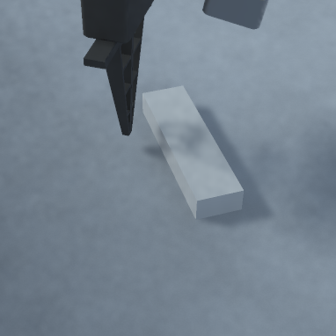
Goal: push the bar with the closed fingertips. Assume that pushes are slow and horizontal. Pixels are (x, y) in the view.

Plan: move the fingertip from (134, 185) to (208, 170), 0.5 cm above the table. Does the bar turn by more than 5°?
Yes.
